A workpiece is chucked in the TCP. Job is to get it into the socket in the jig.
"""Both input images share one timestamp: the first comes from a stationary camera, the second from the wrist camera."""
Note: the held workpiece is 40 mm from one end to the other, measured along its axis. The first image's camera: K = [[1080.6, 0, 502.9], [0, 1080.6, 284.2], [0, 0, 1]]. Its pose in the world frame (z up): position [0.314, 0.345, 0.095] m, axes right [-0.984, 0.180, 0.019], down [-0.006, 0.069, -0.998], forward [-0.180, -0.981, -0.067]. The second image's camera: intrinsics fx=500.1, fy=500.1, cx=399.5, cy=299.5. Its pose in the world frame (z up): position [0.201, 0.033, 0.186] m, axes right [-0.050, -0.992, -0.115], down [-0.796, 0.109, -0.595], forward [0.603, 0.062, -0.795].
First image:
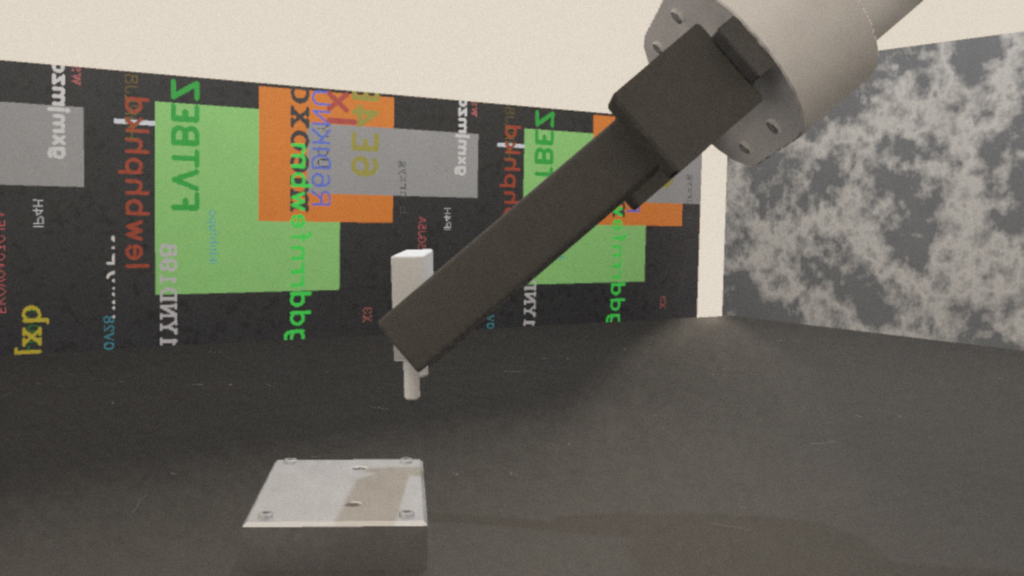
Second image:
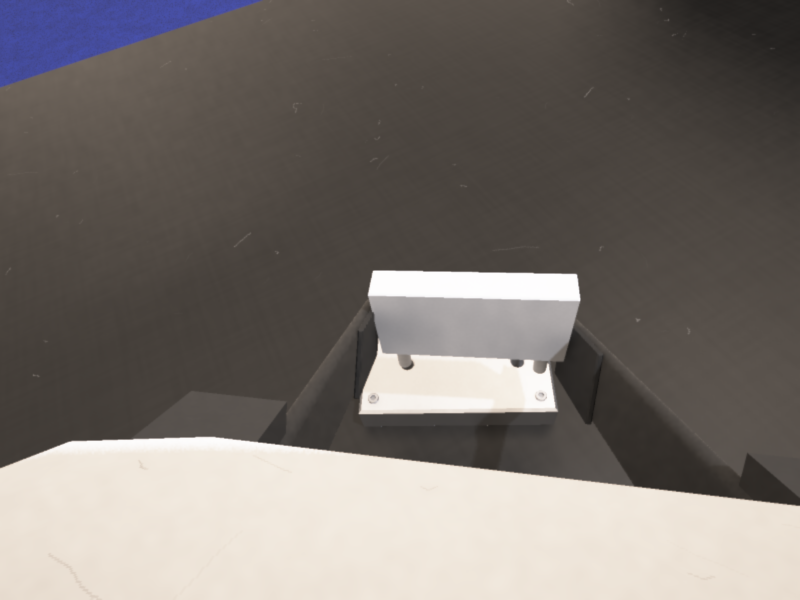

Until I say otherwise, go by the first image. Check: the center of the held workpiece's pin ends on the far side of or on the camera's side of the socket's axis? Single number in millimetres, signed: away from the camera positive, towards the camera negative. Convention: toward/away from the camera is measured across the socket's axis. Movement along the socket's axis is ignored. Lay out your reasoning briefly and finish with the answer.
The first image: leading end at (417, 386), socket at (356, 484)
The second image: leading end at (470, 365), socket at (461, 362)
Let g be the gap along the axis, d the offset away from the first image's camera, and s the offset to the right in the first image
s ≈ 17.9 mm
In the first image it looks 28.8 mm out along the axis: 0.97 g + 0.25 d - 0.01 s = 28.8
In the second image it looks 2.9 mm across the axis (right is positive): 1.0 d + 0.02 s = 2.9
Solving: g = 29.2 mm, d = 2.5 mm
Final answer: 2.5

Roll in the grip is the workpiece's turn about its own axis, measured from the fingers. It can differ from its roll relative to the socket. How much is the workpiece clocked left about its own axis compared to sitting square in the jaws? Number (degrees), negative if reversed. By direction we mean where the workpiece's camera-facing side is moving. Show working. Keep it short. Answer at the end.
Across its leading end, its midline runs from (410, 386) to (424, 386)
Square in the fingers, that would run from (410, 386) to (424, 386)
So it's rolled about 0°
Final answer: 0

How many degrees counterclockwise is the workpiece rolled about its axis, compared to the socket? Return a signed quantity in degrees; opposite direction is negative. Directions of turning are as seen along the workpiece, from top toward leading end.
-5
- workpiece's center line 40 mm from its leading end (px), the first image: (413, 254)
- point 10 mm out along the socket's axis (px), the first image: (356, 451)
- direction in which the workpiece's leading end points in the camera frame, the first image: [0.02, 1.00, 0.06]
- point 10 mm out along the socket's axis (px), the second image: (461, 349)
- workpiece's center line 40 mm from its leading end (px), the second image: (471, 285)
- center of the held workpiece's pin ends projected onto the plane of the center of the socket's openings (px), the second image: (470, 404)
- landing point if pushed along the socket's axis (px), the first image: (415, 482)
